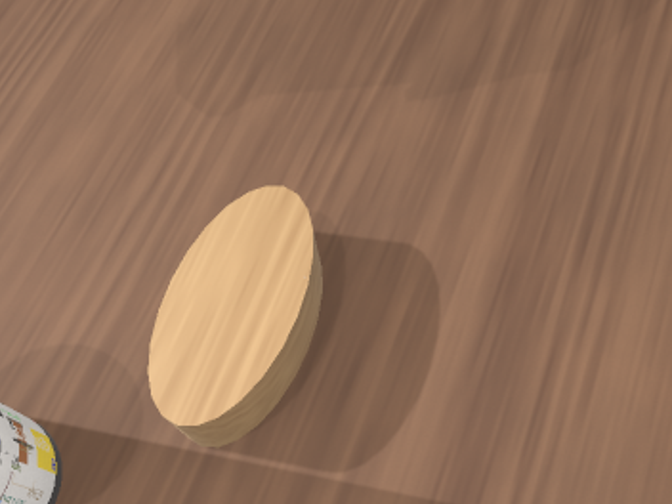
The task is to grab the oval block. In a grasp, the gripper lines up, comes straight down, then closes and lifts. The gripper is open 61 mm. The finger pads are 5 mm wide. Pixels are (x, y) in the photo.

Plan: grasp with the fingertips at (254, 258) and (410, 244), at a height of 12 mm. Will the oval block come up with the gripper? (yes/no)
no
